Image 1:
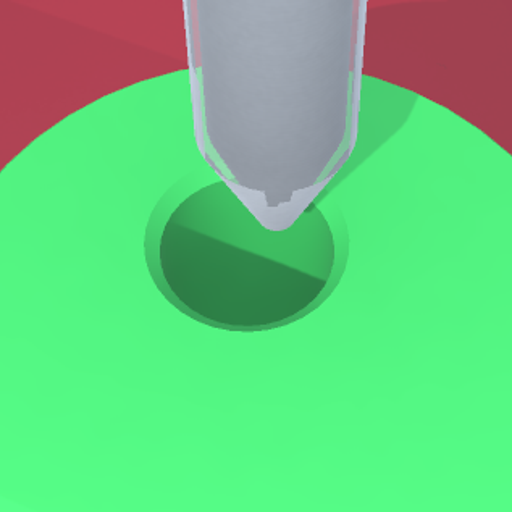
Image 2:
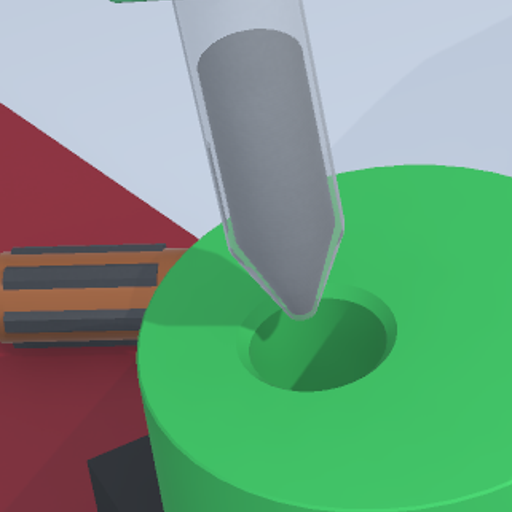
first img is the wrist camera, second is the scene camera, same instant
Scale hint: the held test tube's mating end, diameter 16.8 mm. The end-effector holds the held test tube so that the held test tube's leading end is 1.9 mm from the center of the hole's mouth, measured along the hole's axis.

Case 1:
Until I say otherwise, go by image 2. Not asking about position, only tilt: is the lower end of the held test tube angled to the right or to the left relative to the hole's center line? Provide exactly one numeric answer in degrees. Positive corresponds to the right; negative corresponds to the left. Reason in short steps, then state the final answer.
Lower end at [302, 310]
50 mm back along its center line: [244, 34]
If it were straight, that would be at [262, 32]
The difference has a component of 18.4 px to the left
At about 7.57 px/mm, that's 18.4 / 7.57 = 2.4 mm
Its tail end leans asin(2.4 / 50) = 3° that way, so its lower end points to the right
=> 3
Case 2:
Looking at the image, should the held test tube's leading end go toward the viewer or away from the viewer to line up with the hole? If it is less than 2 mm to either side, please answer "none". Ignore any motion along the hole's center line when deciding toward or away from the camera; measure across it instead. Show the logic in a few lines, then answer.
Image 2: lower end at [302, 310], hole at [316, 335]
Image 1: lower end at [276, 215], hole at [246, 241]
Let g be the gap along the axis, d the offset away from image 2's camera, and s the offset to the right in image 2
s ≈ -1.6 mm
In image 2 it looks 3.9 mm out along the axis: 0.74 g + 0.67 d = 3.9
In image 1 it looks 3.4 mm across the axis (right is positive): 0.99 d + 0.15 s = 3.4
Solving: g = 1.9 mm, d = 3.7 mm
=> toward
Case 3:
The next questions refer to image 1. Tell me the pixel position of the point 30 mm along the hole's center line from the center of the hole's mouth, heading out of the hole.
[241, 64]
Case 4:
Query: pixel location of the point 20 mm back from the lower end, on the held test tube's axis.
[275, 93]
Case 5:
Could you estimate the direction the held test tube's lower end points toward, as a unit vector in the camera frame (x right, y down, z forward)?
[-0.02, 0.46, 0.89]
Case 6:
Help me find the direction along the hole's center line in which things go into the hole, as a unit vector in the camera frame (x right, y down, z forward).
[-0.03, 0.42, 0.91]
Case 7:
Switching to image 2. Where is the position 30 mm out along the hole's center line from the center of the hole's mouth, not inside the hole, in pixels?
[294, 175]
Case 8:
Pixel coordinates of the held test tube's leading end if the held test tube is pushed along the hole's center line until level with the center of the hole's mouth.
[303, 320]
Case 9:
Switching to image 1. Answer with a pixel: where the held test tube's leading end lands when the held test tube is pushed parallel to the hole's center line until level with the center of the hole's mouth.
[276, 225]
